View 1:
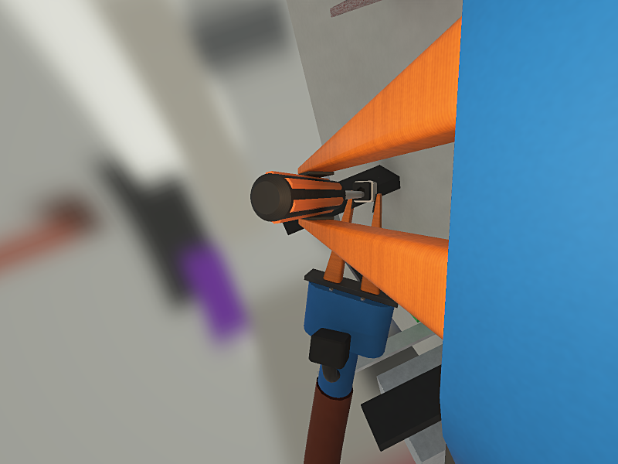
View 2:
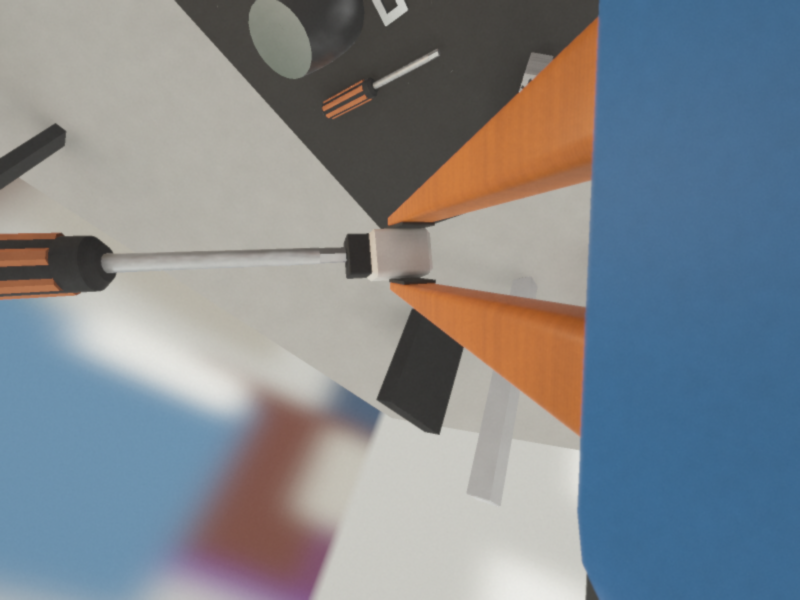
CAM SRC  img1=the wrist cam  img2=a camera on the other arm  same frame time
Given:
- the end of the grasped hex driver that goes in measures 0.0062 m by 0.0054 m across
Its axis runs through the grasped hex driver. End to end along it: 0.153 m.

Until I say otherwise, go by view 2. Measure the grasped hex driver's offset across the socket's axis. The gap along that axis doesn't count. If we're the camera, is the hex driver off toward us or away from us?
toward us
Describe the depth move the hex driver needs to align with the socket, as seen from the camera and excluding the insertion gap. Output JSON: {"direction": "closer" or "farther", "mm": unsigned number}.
{"direction": "farther", "mm": 3}
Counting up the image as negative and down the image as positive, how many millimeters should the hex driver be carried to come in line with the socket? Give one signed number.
+1 mm
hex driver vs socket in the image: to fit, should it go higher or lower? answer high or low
low
